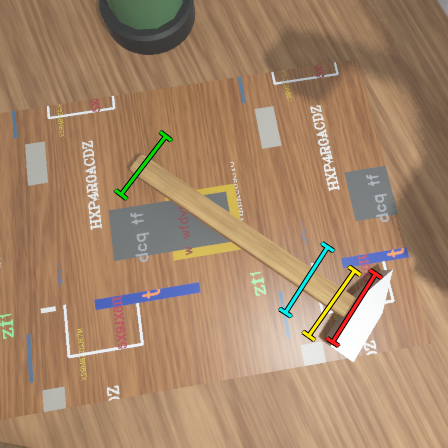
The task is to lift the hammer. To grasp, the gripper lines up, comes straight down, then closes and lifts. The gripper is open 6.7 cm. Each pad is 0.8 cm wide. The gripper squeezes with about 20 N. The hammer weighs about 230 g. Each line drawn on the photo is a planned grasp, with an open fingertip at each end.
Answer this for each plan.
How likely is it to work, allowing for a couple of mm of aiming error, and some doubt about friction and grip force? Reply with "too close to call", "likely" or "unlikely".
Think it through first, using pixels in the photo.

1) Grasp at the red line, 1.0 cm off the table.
Open fingertips: (332, 342) and (375, 273)
Way in: a finger hits the hammer at (332, 343).
Answer: unlikely
